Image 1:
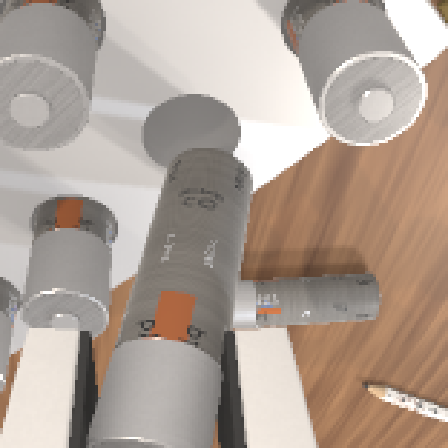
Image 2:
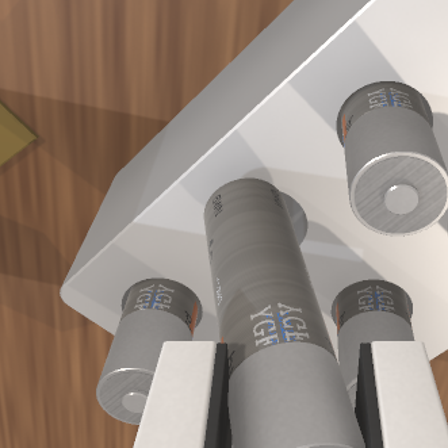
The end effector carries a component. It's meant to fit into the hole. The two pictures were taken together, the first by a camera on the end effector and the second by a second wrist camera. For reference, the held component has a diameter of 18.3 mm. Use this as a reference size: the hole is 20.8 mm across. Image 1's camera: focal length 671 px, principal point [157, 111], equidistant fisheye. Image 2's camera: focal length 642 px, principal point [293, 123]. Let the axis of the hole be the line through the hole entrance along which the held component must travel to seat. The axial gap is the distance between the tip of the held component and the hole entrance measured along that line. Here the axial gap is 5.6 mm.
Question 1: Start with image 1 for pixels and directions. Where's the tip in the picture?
[209, 180]

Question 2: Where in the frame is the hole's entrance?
[191, 135]

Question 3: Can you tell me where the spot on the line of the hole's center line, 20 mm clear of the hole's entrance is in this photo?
[197, 200]

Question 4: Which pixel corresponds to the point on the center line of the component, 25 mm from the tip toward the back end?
[189, 269]

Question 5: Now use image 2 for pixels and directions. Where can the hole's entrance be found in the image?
[263, 225]

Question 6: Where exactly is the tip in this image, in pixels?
[245, 212]

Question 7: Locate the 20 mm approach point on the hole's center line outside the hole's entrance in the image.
[258, 283]

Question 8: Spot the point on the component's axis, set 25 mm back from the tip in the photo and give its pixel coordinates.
[262, 288]

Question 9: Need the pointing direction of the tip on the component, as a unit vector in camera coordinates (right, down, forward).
[-0.20, -0.46, 0.87]

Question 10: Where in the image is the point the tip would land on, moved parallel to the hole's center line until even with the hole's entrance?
[247, 197]

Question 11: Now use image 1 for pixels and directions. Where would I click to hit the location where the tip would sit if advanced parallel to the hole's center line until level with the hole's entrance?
[207, 163]

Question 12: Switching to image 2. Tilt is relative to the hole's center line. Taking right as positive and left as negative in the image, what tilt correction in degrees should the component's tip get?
12°

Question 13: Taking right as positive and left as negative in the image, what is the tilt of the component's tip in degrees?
-12°

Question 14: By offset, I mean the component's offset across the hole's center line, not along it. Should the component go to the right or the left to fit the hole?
It should go to the right.

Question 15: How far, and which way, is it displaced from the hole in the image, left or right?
4.6 mm left

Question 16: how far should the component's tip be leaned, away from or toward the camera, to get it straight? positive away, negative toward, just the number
-2°

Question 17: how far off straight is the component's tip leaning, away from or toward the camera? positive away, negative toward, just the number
+2°

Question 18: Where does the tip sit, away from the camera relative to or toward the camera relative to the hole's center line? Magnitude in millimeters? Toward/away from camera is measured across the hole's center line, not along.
7.2 mm toward

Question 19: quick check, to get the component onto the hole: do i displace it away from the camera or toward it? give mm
away from the camera, 7.2 mm
